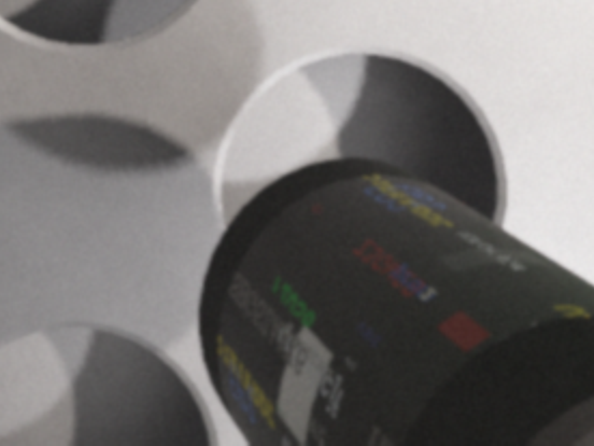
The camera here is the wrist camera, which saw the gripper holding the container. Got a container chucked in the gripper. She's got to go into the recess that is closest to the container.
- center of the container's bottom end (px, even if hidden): (339, 306)
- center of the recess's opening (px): (360, 192)
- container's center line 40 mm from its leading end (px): (454, 416)
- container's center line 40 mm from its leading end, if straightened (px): (419, 426)
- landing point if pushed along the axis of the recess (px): (278, 214)
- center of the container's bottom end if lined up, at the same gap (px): (440, 280)

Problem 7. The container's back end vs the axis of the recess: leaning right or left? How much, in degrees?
right, 8°

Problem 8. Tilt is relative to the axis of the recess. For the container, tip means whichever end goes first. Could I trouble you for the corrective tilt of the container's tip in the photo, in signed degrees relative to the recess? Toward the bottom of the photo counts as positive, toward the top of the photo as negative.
-2°

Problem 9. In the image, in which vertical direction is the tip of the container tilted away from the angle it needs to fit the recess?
Down

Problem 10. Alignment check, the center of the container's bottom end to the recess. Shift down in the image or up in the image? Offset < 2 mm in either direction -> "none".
up

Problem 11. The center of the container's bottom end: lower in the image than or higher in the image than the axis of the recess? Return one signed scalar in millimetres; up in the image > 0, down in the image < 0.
-5.4
